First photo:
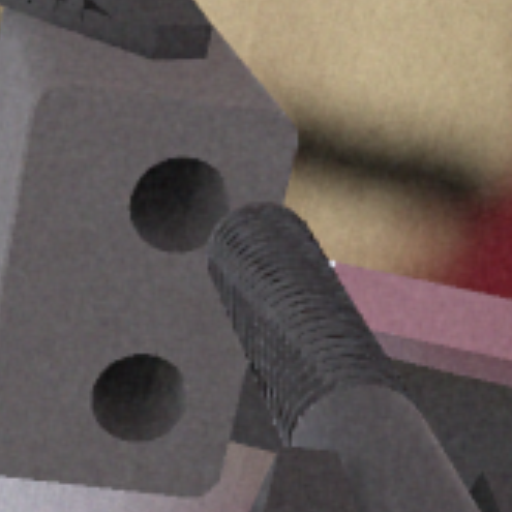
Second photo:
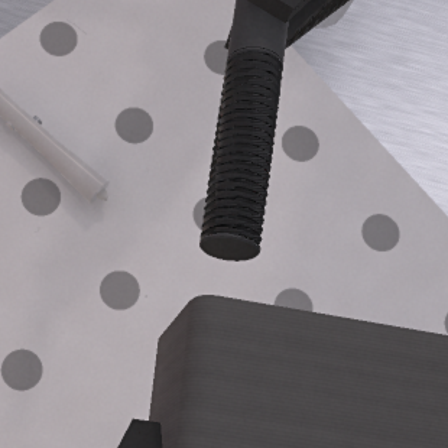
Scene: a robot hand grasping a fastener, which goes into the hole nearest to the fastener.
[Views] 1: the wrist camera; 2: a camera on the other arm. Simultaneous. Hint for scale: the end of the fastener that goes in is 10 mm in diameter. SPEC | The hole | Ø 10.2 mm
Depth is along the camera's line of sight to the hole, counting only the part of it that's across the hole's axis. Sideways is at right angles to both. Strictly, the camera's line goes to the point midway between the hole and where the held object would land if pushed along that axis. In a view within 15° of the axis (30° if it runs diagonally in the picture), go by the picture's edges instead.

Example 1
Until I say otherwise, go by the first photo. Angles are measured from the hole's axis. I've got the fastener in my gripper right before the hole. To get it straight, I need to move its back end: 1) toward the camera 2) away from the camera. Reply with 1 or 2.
1

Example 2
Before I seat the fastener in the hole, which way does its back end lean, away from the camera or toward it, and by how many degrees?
Away from the camera, by 2 degrees.

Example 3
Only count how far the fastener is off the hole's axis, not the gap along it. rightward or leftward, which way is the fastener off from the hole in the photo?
rightward

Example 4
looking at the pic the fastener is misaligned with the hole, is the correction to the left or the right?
to the left
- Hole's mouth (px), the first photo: (180, 205)
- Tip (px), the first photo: (258, 249)
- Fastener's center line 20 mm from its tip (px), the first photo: (310, 349)
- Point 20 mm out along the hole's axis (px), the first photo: (218, 281)
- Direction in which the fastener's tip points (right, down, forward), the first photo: [-0.03, -0.36, 0.93]
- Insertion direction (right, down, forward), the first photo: [-0.04, -0.32, 0.95]
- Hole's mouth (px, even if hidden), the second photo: (240, 335)
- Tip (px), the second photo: (229, 250)
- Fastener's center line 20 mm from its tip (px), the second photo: (244, 140)
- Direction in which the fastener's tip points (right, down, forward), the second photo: [-0.18, 0.93, -0.31]
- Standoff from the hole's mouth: 15 mm
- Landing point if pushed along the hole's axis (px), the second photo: (220, 340)
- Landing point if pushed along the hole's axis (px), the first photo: (226, 195)

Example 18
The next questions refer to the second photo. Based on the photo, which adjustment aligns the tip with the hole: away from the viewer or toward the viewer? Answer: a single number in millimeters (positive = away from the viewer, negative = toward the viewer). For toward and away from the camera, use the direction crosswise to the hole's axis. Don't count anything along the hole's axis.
-4
